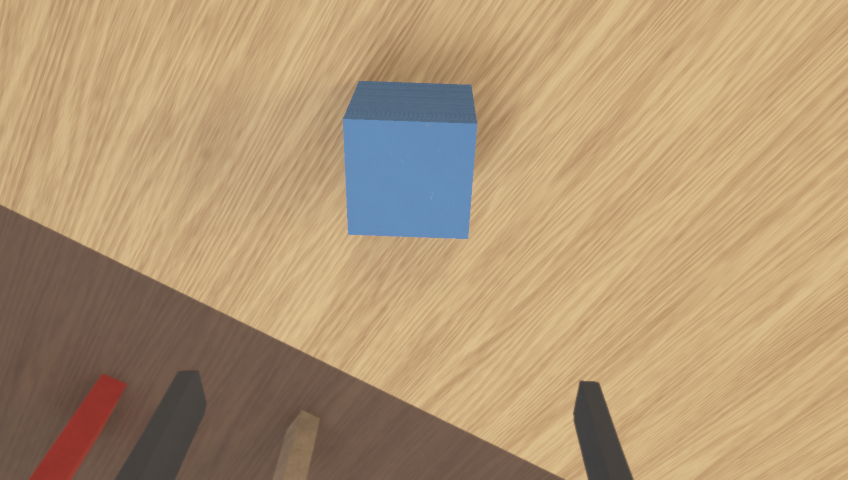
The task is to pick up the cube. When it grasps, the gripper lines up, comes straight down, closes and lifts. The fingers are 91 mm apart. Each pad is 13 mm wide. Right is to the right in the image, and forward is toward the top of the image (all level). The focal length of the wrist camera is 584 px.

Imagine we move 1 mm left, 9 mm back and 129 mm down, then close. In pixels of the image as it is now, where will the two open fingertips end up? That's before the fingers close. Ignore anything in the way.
(307, 187) and (514, 191)

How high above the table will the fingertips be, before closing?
61 mm

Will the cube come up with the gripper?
No

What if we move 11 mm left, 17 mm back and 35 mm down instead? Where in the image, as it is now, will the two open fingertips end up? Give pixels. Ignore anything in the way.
(216, 343) and (509, 350)

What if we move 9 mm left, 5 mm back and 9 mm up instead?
(157, 430) and (544, 441)
